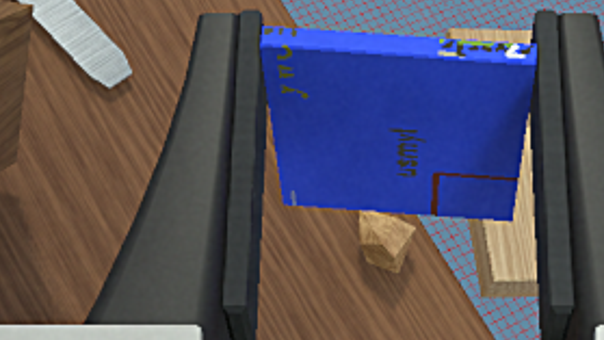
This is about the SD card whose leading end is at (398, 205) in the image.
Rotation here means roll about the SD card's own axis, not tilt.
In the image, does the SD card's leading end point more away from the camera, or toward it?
Away
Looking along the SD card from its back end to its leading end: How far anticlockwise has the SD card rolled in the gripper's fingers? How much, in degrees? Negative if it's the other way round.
-5
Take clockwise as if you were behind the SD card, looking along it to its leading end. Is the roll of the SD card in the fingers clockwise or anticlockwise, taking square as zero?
Clockwise
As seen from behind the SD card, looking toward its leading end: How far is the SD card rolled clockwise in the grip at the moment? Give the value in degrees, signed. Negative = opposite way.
5
